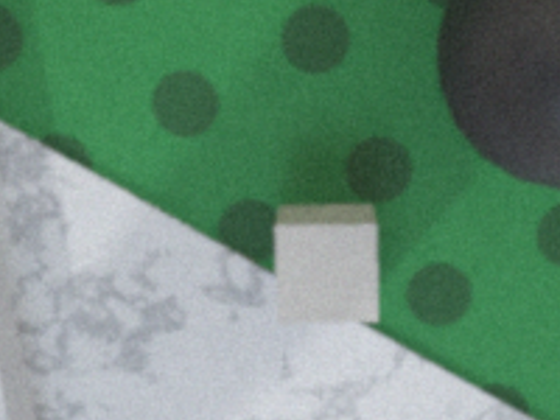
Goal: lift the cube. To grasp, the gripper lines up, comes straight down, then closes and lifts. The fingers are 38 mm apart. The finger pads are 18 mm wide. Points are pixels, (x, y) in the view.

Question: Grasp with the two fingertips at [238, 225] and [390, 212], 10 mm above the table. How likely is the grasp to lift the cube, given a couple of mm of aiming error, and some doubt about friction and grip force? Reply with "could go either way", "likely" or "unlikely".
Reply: likely
